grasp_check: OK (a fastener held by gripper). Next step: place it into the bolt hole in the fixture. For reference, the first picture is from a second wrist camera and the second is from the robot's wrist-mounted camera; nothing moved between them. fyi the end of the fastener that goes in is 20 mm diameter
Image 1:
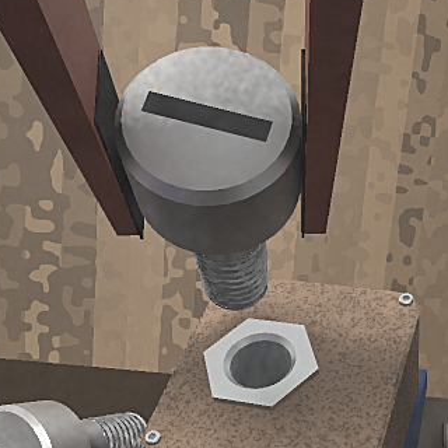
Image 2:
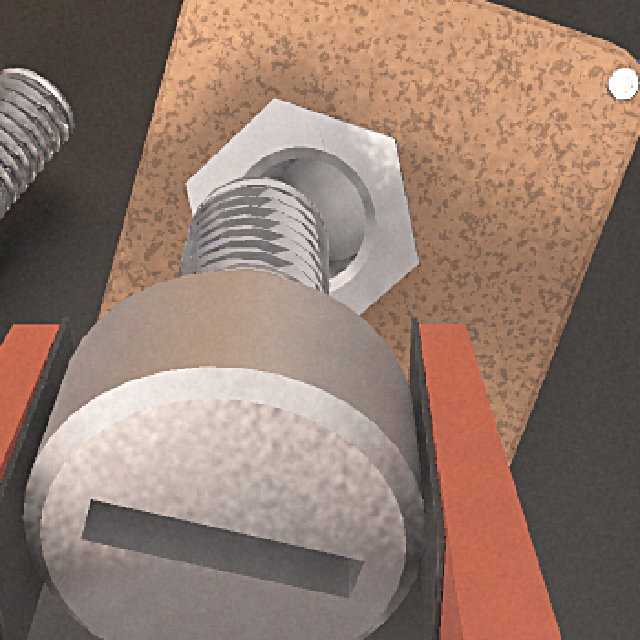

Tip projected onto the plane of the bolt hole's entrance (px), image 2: (297, 217)
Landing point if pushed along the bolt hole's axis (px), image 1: (257, 357)
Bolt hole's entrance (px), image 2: (301, 223)
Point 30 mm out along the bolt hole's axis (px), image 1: (240, 293)
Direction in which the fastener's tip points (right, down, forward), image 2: [0.00, -0.56, 0.83]
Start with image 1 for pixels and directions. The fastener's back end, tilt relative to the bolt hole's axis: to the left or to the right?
Right
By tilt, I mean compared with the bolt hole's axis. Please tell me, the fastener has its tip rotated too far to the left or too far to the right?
Too far to the left.
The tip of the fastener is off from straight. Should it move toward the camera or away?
toward
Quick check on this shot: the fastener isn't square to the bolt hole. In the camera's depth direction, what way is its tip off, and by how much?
Away from the camera, 21°
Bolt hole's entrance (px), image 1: (259, 360)
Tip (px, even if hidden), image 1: (236, 281)
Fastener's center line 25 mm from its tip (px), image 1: (227, 233)
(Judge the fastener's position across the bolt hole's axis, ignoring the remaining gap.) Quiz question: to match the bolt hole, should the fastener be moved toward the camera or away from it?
Toward it
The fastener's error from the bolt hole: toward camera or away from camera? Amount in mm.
Away from camera, 1.2 mm.
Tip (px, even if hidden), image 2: (258, 240)
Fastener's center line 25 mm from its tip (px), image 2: (248, 330)
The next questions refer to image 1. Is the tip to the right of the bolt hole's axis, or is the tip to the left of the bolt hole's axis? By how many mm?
0.4 mm left
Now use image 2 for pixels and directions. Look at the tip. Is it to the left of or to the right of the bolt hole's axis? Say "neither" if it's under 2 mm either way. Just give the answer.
neither
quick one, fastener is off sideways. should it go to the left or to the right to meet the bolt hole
to the right
